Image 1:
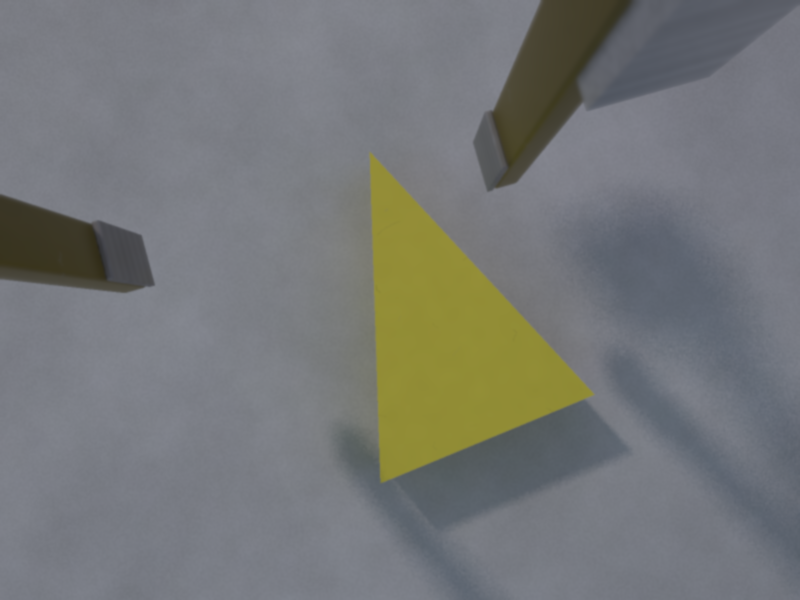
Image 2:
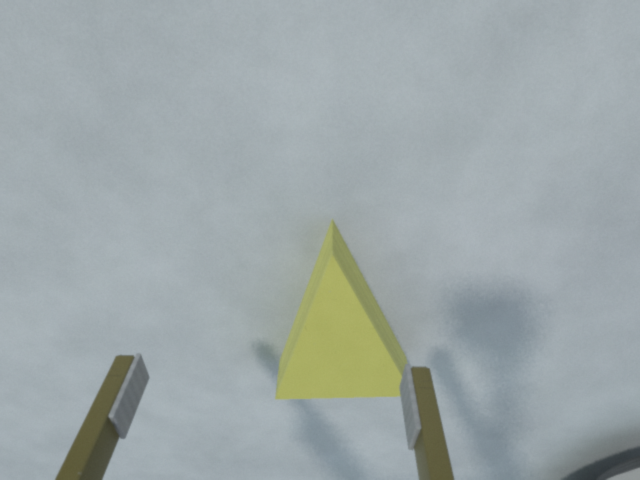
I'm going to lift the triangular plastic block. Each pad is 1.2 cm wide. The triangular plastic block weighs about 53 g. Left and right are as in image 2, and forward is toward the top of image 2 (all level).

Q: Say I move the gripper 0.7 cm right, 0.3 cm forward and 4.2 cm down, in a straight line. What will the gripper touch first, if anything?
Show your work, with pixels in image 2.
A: Path of the gripper's tip: (274, 370) to (304, 269)
Height above the table: 5.3 cm to 1.1 cm
Nothing is in the way.
Answer: Nothing

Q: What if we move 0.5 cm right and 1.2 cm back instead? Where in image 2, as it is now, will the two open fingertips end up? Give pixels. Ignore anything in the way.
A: (173, 388) and (414, 398)

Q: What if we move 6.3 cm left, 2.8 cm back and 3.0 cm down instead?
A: (36, 339) and (227, 347)

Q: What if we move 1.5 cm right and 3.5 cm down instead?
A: (219, 285) and (429, 293)

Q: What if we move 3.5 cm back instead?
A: (171, 425) and (389, 433)

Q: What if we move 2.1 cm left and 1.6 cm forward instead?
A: (55, 328) and (333, 339)

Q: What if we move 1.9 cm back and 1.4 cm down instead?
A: (173, 364) and (390, 372)

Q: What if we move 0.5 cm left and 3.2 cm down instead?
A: (163, 290) and (376, 298)
